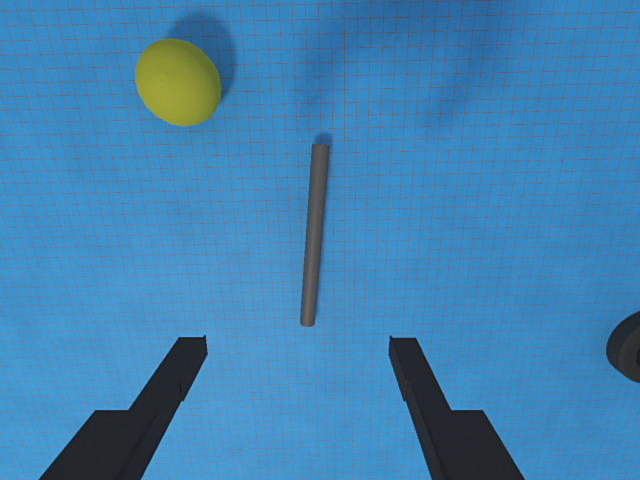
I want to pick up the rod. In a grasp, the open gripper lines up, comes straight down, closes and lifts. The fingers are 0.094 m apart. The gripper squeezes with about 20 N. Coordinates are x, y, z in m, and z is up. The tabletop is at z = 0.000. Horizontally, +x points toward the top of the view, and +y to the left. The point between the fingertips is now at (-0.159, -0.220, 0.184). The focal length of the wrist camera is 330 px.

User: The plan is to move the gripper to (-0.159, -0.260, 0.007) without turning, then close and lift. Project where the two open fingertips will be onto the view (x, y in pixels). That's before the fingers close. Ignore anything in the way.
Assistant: (301, 240) and (392, 241)

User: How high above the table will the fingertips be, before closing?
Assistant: 0.007 m

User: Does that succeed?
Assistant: Yes
